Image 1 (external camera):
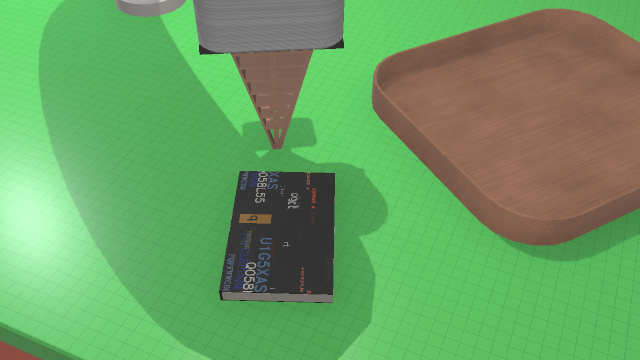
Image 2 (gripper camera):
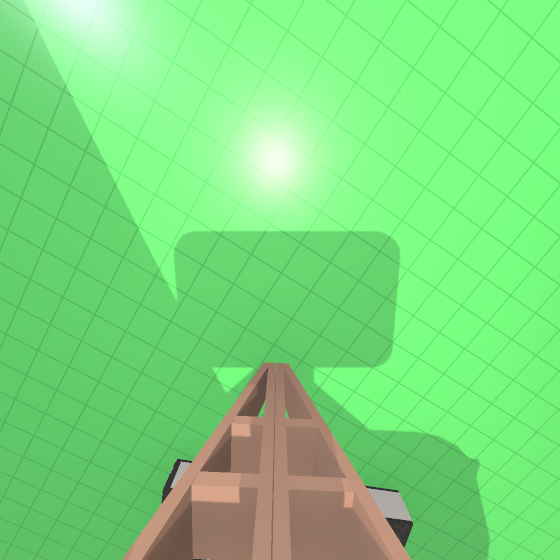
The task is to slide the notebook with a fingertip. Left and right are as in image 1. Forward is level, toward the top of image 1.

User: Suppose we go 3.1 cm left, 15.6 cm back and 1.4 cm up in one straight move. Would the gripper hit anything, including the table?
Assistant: Yes
